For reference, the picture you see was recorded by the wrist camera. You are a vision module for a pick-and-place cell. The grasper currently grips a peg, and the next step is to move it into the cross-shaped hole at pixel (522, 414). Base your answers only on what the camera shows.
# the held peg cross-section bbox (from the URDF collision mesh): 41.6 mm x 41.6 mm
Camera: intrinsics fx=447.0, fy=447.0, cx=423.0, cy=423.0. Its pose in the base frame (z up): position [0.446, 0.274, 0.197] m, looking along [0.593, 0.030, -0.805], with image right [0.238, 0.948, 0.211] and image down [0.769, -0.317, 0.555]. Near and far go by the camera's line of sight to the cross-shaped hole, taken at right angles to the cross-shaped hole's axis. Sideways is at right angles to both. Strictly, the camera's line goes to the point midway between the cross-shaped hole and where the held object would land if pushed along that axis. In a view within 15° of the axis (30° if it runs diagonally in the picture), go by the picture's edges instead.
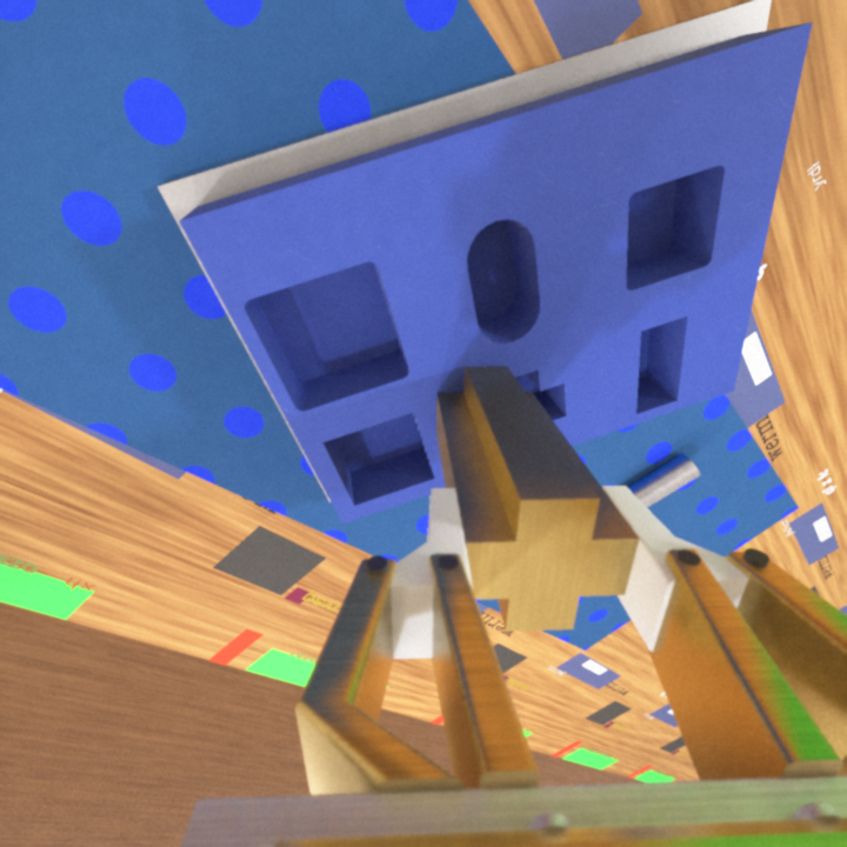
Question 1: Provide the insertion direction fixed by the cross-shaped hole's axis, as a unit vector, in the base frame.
[0.00, 0.00, -1.00]
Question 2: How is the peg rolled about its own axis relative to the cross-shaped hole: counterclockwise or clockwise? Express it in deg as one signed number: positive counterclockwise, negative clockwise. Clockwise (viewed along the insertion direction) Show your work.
Across its leading end, its midline runs from (436, 411) to (529, 410)
Matched to the cross-shaped hole, that would run from (438, 423) to (528, 398)
So it's rolled about 16° clockwise
Final answer: -16
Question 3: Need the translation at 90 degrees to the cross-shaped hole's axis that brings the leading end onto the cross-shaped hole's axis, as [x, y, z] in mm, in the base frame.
[13.4, 19.4, 0.0]
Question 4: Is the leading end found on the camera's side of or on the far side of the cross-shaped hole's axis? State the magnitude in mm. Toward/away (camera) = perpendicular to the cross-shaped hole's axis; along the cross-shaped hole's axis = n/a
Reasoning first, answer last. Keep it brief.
Leading end at (483, 411), cross-shaped hole at (522, 414)
Gap along the axis ≈ 5.1 mm
Pushed straight in, it lands at (479, 405)
Its miss has a component of 31.5 px towards the camera
Scale that way ≈ 1.67 px/mm
Offset = 31.5 / 1.67 = 18.9 mm
Final answer: Camera's side, 18.9 mm
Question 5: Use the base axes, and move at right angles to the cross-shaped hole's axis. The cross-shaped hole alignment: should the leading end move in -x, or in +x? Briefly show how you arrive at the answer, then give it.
Move right ≈ 14.1 mm, along [-0.32, 0.95, 0.00]
Move away from the camera ≈ 18.9 mm, along [0.95, 0.32, 0.00]
x: 14.1 × -0.32 + 18.9 × 0.95 = 13.4 mm
Final answer: +x
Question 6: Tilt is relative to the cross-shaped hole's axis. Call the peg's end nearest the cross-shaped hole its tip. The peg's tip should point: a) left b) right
a
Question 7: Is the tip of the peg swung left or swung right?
It's swung right.
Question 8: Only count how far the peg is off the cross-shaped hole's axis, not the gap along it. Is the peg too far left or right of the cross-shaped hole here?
left
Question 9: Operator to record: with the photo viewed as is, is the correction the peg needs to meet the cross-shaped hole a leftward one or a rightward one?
Rightward
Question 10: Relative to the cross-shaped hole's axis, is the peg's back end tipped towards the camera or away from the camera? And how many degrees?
Towards, 13°
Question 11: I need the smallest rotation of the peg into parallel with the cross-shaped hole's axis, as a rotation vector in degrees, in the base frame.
[-7, 12, 0]
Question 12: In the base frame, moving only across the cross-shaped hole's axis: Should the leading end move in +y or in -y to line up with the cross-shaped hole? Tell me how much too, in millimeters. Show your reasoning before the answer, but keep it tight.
Move right ≈ 14.1 mm, along [-0.32, 0.95, 0.00]
Move away from the camera ≈ 18.9 mm, along [0.95, 0.32, 0.00]
y: 14.1 × 0.95 + 18.9 × 0.32 = 19.4 mm
Final answer: +y, 19.4 mm
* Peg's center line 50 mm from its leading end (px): (507, 468)
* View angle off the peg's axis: 25°
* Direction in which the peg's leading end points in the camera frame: [-0.04, -0.42, 0.91]
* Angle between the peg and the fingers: 1°
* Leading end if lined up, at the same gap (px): (527, 420)
